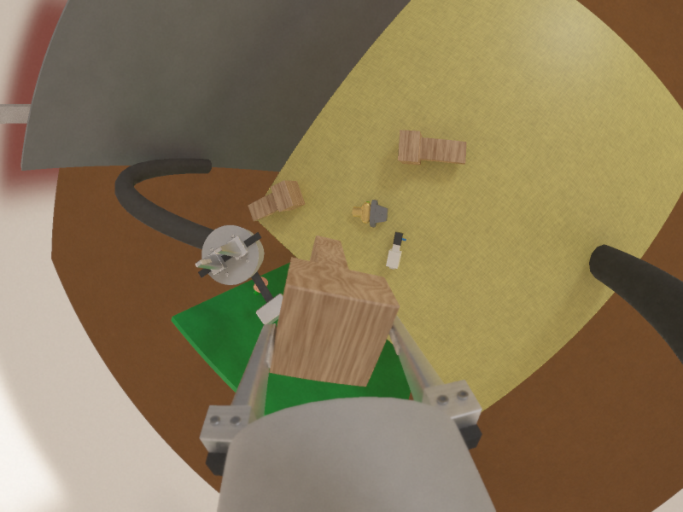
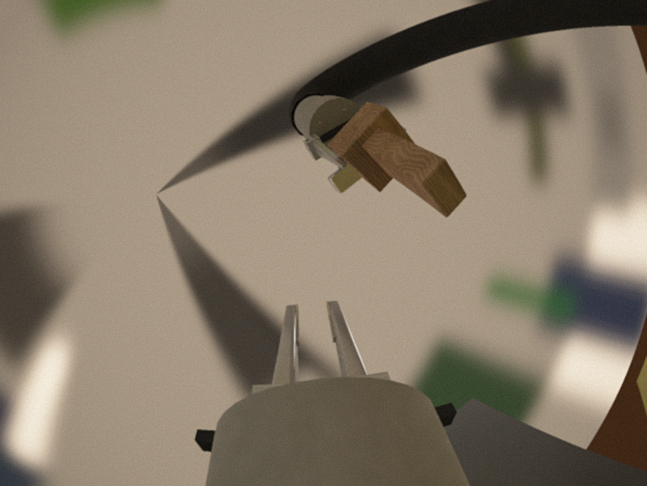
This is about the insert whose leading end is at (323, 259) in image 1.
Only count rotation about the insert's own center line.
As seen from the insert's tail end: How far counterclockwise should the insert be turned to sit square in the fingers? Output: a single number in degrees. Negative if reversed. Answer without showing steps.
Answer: 18.8
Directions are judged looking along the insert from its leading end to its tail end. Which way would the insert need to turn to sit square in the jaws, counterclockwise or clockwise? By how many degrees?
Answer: Clockwise, 18.8°
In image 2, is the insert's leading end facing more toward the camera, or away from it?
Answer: Toward
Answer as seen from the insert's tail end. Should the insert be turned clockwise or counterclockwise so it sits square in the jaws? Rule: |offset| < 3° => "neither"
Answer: Counterclockwise
